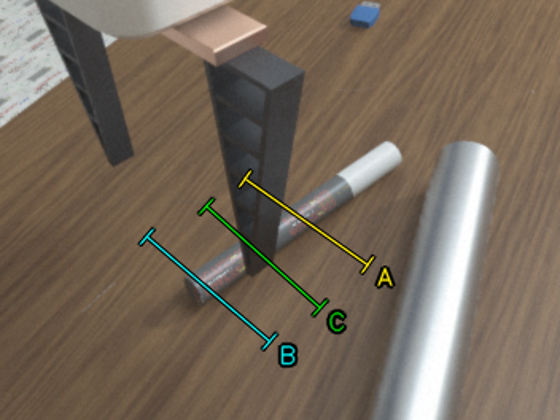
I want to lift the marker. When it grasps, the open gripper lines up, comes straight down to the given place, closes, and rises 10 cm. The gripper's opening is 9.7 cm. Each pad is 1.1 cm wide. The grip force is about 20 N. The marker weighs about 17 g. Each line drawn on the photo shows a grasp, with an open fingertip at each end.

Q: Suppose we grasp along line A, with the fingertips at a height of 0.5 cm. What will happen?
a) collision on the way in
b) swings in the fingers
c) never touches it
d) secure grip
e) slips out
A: d
